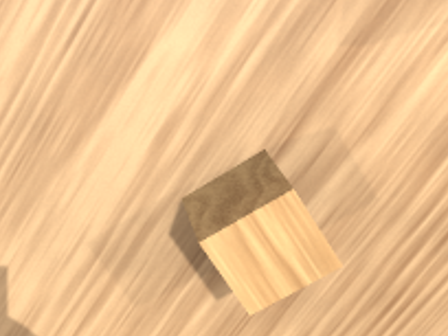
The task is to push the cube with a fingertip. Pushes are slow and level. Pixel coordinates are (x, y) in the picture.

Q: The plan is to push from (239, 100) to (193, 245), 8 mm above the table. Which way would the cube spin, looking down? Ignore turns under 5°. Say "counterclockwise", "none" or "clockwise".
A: counterclockwise
